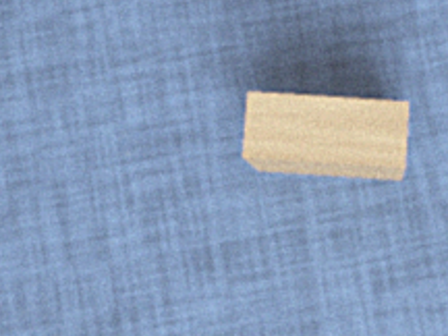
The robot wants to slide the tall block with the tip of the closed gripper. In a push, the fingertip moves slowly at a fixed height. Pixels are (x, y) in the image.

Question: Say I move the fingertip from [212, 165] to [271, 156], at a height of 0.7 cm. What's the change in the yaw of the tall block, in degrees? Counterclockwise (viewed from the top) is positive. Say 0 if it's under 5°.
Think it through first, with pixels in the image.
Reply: In the image, it goes mostly right.
The center of mass is at [329, 138]. Projected to the push's height, it's at [331, 145].
The push's line passes through the center of mass.
Pushing right, through the center of mass, slides it with almost no turn.
Answer: 0
